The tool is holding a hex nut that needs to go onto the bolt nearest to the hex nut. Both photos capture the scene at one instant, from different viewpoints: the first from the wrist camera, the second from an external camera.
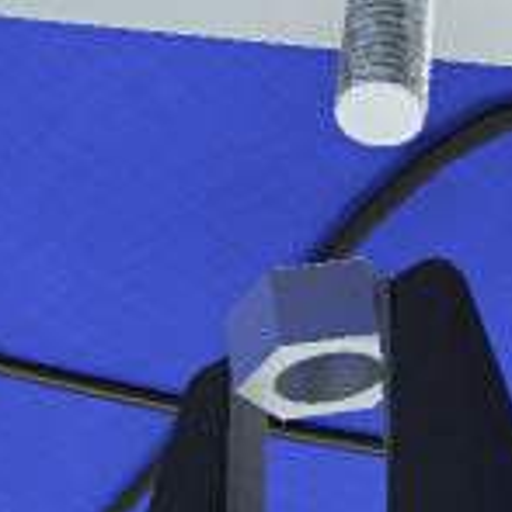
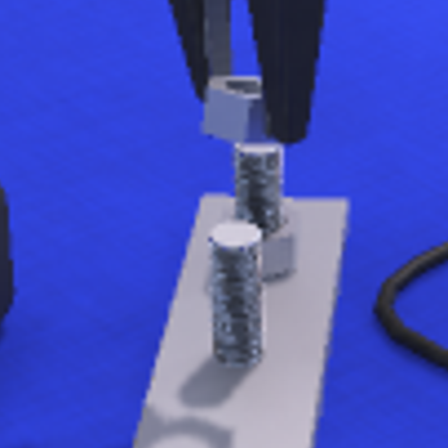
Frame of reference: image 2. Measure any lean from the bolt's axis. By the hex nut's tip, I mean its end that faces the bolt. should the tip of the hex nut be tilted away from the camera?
yes

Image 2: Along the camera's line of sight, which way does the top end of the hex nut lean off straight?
Away from the camera

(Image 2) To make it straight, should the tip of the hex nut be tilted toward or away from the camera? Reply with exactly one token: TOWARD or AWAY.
AWAY

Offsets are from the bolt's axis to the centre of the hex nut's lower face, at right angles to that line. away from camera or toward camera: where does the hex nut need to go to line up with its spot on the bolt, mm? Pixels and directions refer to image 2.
away from camera, 4.9 mm

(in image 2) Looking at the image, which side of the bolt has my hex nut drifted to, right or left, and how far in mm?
Right, 2.7 mm

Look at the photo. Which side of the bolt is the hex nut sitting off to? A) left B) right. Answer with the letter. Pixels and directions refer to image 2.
B

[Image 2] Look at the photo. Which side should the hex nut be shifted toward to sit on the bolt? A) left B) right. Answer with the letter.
A

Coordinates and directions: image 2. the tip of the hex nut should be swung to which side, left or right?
right

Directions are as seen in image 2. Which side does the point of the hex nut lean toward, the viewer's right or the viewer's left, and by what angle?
The viewer's left, 9°

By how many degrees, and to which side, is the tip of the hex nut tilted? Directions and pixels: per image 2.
9° to the left
